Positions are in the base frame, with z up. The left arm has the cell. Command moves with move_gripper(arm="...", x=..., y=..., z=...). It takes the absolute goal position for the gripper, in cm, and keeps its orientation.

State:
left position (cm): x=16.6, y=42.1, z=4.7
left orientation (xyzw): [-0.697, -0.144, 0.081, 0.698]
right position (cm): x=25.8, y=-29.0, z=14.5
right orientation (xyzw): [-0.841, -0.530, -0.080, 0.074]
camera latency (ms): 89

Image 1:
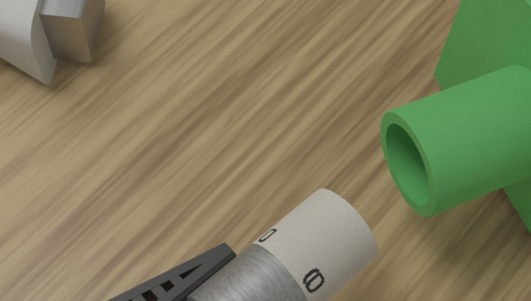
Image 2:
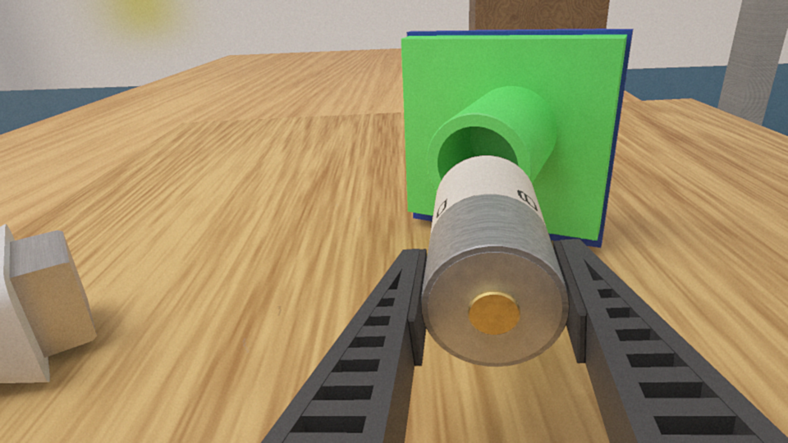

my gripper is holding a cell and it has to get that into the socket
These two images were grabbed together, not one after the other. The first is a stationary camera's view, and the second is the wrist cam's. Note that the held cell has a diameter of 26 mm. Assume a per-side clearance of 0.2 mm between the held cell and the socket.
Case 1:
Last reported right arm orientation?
[-0.841, -0.530, -0.080, 0.074]
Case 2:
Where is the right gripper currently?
x=25.8, y=-29.0, z=14.5
